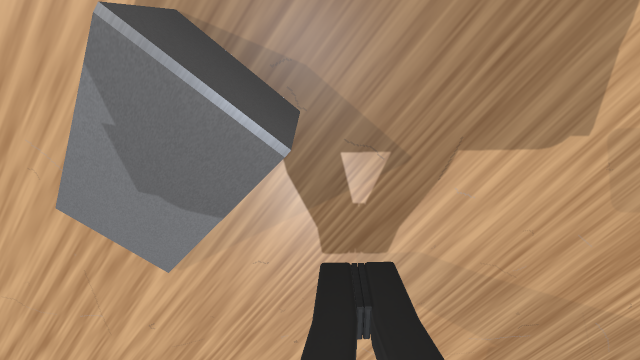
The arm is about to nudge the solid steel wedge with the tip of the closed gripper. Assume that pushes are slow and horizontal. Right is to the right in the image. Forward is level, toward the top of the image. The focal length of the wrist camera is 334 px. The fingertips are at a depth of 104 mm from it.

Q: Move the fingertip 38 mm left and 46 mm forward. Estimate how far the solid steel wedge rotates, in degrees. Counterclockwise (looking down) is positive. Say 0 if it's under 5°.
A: 22

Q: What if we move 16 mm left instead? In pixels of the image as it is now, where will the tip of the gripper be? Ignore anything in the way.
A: (304, 277)

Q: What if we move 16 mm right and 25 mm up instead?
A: (432, 348)
